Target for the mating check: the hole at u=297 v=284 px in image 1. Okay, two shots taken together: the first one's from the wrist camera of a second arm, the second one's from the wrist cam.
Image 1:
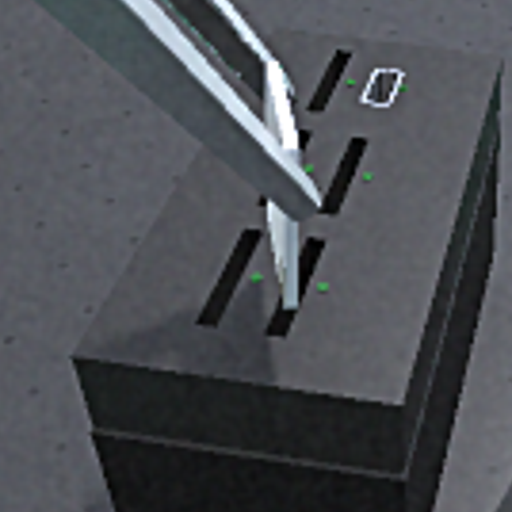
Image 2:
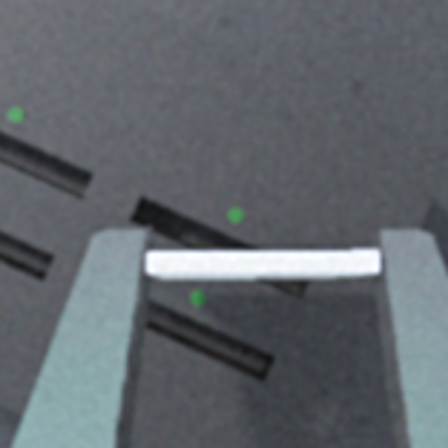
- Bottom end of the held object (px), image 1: [281, 260]
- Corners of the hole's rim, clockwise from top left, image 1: [307, 236], [327, 239], [285, 337], [263, 334]
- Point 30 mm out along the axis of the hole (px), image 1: [283, 151]
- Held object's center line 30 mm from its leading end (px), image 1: [281, 113]
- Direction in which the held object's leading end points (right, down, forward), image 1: [-0.13, 0.78, 0.61]
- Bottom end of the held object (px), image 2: [256, 269]
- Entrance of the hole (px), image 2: [221, 247]
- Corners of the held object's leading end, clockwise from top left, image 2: [162, 261], [349, 260], [349, 277], [162, 278]
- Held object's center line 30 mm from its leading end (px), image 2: [263, 262]
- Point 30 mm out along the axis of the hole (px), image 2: [223, 258]
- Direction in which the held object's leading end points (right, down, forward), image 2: [-0.03, 0.14, 0.99]
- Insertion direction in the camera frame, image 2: [-0.04, 0.06, 1.00]
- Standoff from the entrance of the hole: 10.4 mm
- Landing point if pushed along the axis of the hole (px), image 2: [253, 265]
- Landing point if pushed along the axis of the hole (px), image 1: [286, 303]
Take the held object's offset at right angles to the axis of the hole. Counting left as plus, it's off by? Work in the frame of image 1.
2.1 mm
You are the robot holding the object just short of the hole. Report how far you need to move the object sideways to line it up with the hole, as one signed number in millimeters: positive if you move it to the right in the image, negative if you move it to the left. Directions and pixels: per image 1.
+2.1 mm
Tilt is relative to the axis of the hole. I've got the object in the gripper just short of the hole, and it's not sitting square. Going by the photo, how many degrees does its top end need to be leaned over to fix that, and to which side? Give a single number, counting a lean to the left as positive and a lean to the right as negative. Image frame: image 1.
5°
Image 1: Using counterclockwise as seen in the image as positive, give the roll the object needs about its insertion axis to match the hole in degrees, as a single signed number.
-25
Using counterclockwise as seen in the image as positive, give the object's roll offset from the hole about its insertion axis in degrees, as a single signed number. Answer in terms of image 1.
25
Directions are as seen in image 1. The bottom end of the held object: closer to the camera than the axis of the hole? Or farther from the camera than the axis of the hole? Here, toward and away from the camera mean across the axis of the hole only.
Closer
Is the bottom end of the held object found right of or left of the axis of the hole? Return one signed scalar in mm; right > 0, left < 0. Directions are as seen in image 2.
4.4
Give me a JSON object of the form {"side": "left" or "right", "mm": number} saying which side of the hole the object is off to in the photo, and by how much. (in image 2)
{"side": "right", "mm": 4.4}
